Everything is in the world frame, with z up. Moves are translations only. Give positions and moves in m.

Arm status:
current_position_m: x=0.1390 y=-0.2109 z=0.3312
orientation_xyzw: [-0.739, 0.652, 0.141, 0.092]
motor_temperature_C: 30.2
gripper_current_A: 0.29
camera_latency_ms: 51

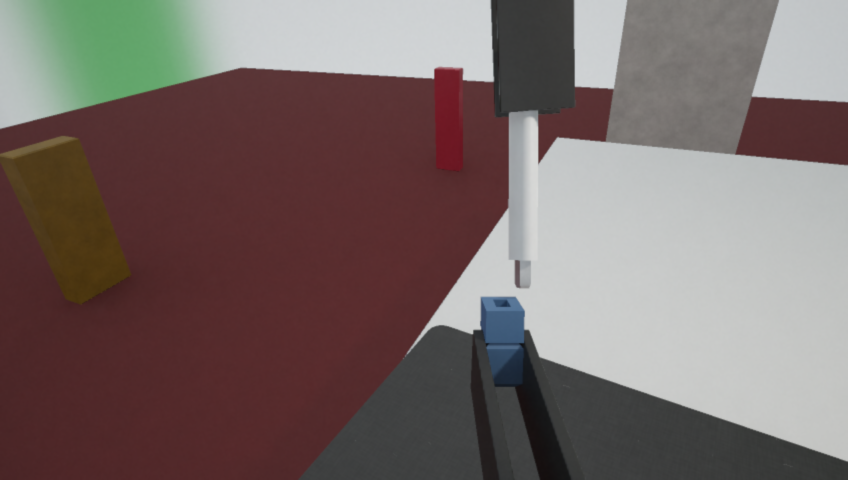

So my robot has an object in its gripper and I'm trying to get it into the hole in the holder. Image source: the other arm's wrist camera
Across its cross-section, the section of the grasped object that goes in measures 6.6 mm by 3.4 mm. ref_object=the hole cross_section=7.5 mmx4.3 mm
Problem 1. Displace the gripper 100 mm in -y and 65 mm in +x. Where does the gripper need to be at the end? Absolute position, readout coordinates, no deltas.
x=0.2040 y=-0.3109 z=0.3312
